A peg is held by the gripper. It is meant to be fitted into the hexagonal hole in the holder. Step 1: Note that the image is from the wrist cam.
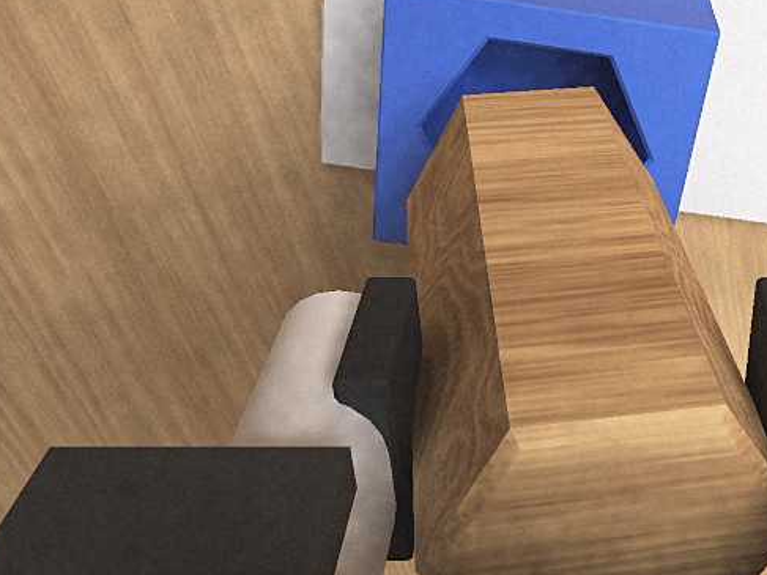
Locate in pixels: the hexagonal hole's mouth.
[535, 144]
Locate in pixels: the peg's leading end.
[531, 186]
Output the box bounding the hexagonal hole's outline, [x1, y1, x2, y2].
[426, 43, 644, 234]
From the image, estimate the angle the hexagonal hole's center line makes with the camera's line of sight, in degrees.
27 degrees
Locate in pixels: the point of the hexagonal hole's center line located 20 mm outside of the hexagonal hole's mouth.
[529, 211]
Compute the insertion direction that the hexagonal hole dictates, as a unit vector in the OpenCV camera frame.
[0.00, -0.53, 0.84]
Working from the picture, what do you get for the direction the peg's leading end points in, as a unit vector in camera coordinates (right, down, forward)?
[-0.16, -0.54, 0.83]
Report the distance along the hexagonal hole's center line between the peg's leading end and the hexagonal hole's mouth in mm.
13.2 mm
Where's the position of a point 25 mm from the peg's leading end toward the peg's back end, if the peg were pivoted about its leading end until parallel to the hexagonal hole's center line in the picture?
[521, 289]
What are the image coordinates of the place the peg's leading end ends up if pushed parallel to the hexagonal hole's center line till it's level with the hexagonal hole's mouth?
[535, 143]
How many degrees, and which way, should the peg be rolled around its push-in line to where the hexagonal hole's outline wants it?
9° clockwise.
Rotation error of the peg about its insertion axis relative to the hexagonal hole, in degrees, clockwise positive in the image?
-9
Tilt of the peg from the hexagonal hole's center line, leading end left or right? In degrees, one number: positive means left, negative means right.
9
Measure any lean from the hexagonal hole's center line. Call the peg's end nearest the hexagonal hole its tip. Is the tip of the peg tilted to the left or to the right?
The tip is tilted to the left.
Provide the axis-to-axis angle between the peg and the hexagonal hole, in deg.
9 degrees
